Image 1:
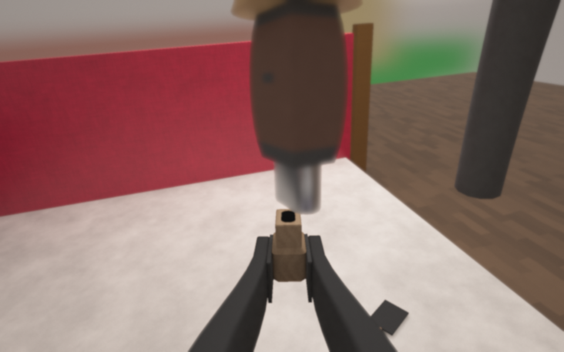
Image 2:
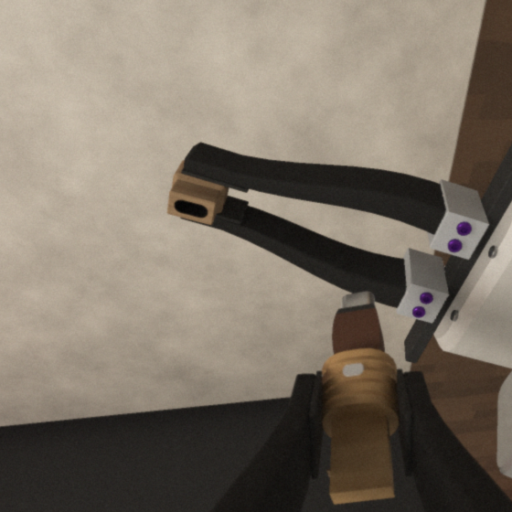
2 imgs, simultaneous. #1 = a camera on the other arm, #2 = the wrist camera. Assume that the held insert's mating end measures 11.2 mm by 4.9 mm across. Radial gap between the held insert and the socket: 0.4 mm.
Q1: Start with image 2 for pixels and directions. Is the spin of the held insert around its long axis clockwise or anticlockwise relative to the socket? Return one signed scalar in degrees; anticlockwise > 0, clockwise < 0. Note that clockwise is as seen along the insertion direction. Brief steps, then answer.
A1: Across its tip, its midline runs from (342, 300) to (373, 295)
Matched to the socket, that would run from (342, 294) to (372, 301)
So it's rolled about 30° anticlockwise
Answer: 30
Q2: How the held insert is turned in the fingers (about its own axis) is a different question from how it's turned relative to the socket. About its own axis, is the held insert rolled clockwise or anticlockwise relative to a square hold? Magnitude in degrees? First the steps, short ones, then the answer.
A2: Across its tip, its midline runs from (342, 300) to (373, 295)
Square in the fingers, that would run from (342, 298) to (373, 297)
So it's rolled about 10° anticlockwise
Answer: Anticlockwise, 10 deg
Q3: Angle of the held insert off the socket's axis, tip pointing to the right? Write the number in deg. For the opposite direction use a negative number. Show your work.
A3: Tip at (357, 298)
50 mm back along its center line: (360, 425)
If it were straight, that would be at (361, 425)
The difference has a component of 1.1 px to the left
At about 3.83 px/mm, that's 1.1 / 3.83 = 0.3 mm
Its rear end leans asin(0.3 / 50) = 0° that way
Answer: 0
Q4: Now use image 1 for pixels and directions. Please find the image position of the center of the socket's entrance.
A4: (288, 216)
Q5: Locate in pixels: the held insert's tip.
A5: (297, 203)
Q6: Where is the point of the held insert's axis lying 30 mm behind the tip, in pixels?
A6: (294, 23)
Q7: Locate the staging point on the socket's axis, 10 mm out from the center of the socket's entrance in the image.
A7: (287, 191)
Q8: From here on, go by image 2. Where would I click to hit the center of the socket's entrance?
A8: (191, 208)
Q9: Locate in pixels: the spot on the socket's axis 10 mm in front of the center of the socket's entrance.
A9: (184, 224)
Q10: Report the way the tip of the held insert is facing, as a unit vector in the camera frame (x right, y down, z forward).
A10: [-0.01, -0.61, 0.79]
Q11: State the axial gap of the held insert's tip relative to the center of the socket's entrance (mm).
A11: 28.9 mm
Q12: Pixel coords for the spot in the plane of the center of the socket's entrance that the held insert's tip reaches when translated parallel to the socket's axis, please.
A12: (356, 248)
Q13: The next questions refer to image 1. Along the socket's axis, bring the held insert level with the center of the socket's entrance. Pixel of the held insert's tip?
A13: (298, 334)
